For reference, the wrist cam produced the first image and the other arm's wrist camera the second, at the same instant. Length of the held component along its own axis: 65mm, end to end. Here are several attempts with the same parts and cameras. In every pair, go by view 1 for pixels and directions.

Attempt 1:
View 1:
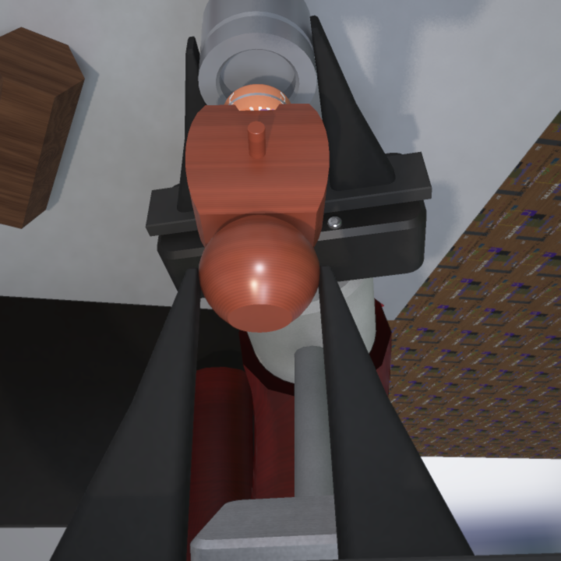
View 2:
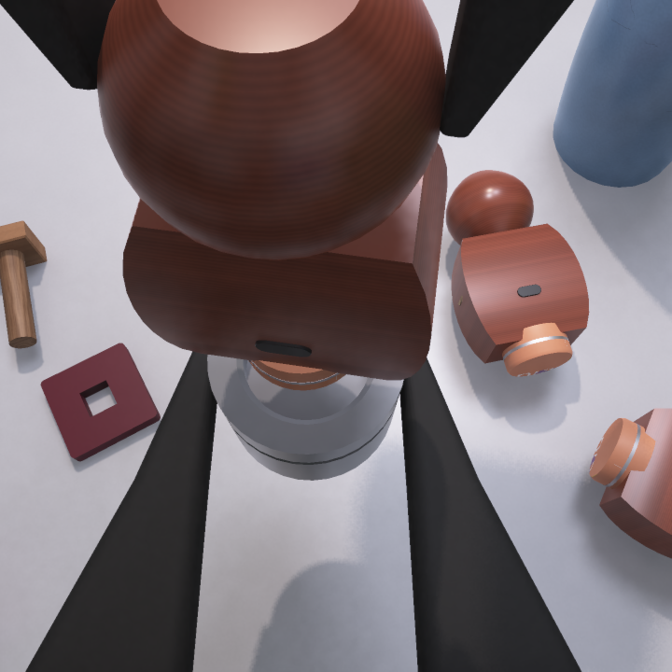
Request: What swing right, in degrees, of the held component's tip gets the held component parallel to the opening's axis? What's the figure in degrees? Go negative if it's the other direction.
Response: 0.0
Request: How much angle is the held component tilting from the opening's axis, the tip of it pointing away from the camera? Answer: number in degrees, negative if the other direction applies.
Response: 0.0
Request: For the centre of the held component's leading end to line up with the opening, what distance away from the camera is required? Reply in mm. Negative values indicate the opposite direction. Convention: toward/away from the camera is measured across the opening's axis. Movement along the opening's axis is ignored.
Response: 0.0
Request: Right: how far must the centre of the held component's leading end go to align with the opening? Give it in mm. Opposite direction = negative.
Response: 0.0
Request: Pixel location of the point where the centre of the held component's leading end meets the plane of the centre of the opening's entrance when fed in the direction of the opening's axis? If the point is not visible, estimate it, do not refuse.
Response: [257, 84]
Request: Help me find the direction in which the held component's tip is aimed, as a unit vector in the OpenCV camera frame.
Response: [-0.03, -0.87, 0.50]

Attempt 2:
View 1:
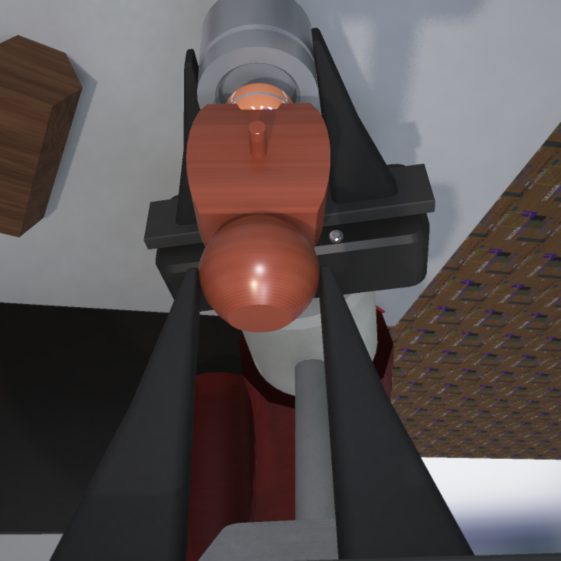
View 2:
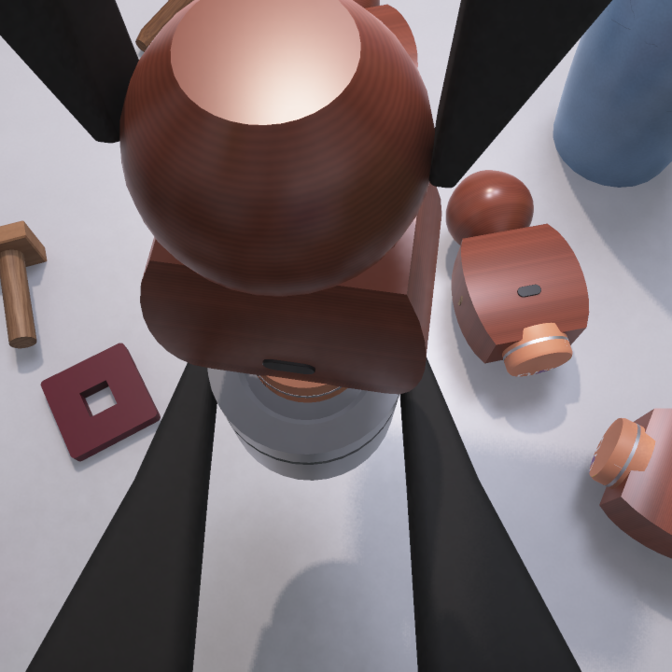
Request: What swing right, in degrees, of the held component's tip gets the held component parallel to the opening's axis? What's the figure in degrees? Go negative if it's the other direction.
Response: -0.6
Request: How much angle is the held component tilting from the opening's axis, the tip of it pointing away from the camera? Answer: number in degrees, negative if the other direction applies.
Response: -0.4
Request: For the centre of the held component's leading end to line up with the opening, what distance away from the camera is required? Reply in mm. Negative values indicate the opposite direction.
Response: 0.0
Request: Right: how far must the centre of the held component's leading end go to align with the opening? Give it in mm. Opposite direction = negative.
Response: -0.5
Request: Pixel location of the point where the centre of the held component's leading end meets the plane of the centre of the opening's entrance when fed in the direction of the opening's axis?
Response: [259, 98]
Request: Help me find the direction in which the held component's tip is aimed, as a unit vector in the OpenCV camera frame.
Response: [-0.02, -0.87, 0.49]
